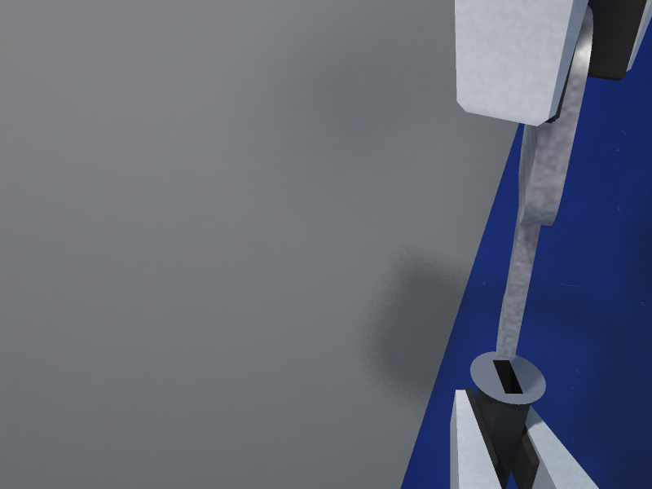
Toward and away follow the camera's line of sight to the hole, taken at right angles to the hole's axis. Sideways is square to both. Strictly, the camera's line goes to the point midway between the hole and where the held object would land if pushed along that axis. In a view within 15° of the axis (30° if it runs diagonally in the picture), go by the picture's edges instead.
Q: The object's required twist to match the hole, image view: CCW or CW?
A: CCW

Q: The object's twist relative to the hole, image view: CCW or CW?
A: CW

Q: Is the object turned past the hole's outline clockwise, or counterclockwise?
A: clockwise

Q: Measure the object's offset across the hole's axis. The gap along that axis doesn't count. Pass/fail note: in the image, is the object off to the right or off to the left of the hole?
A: Off to the left

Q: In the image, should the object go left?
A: No

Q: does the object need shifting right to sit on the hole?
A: yes

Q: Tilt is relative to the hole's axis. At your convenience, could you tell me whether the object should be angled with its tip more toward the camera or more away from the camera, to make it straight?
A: Toward

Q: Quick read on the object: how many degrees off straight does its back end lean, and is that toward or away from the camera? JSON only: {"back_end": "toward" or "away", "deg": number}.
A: {"back_end": "toward", "deg": 2}

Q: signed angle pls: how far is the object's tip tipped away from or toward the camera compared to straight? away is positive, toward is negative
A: +2°

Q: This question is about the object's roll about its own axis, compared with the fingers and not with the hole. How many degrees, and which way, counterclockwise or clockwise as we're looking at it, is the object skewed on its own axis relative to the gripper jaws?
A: 23 degrees counterclockwise

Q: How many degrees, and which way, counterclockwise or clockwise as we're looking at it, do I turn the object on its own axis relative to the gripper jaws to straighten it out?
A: 23 degrees clockwise

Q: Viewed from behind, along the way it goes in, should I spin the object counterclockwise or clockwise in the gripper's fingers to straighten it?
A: clockwise

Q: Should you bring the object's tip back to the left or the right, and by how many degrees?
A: The left, 2°

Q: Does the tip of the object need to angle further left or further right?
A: Further left

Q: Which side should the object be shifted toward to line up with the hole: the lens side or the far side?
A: the far side

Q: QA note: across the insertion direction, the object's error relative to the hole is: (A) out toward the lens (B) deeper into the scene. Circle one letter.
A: A
